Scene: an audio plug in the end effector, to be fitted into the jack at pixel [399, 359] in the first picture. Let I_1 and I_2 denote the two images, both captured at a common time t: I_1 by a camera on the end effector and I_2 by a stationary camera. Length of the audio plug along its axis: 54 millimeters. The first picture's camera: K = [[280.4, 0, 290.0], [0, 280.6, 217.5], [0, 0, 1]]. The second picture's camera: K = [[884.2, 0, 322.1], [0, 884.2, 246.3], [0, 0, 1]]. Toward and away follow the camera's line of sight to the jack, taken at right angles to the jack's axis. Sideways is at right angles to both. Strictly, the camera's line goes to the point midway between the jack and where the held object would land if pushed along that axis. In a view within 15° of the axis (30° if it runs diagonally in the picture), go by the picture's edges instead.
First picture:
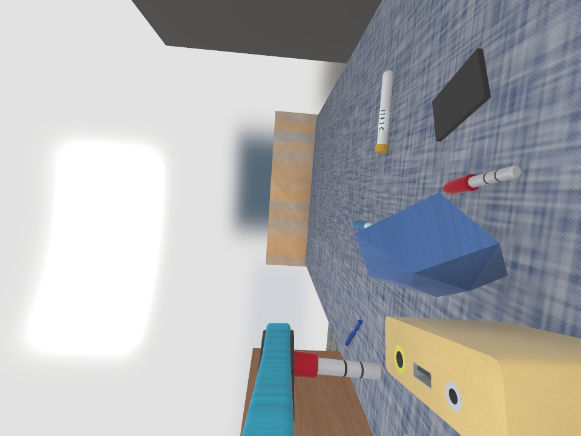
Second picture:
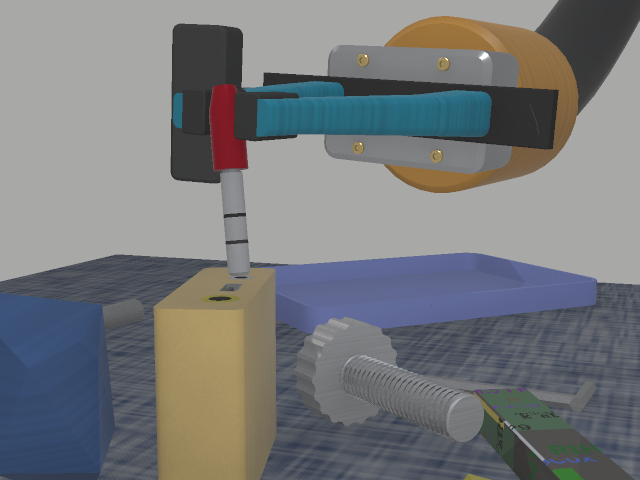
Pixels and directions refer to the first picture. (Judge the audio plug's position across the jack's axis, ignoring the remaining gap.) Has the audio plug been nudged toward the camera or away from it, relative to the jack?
Away from it
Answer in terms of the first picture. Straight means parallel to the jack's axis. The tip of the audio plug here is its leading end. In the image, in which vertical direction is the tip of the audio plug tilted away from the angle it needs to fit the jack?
Down
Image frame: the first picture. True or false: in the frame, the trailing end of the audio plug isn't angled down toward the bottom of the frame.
True
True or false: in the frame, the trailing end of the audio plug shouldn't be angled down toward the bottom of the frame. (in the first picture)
False
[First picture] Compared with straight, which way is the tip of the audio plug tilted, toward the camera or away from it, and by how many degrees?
Away from the camera, 8°
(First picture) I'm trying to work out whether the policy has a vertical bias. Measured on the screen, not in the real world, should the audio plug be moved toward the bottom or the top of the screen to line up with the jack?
Top
